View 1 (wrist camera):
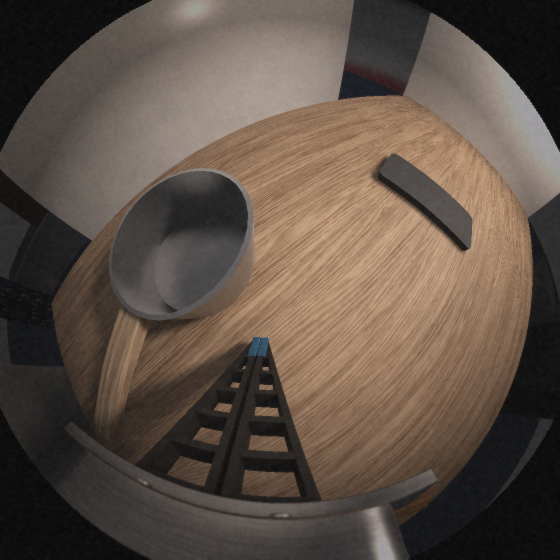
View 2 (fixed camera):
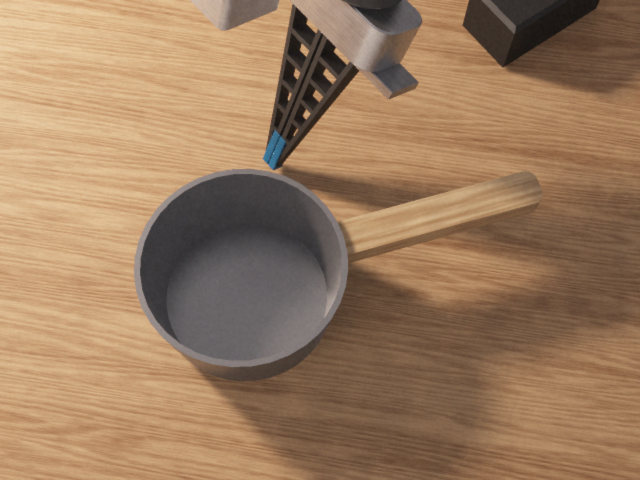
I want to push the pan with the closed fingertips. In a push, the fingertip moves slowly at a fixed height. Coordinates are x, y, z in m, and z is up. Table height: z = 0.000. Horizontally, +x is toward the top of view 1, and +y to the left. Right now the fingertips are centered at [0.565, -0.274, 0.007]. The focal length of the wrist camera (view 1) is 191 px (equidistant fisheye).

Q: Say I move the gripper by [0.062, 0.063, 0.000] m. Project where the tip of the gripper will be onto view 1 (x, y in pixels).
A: [193, 267]

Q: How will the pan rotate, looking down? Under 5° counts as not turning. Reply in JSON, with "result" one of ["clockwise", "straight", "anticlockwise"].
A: {"result": "straight"}

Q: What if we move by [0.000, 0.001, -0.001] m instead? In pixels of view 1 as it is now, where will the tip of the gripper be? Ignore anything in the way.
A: [259, 341]

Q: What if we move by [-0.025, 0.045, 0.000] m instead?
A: [206, 368]

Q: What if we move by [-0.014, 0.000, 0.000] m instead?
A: [261, 359]

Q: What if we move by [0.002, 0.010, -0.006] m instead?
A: [249, 338]
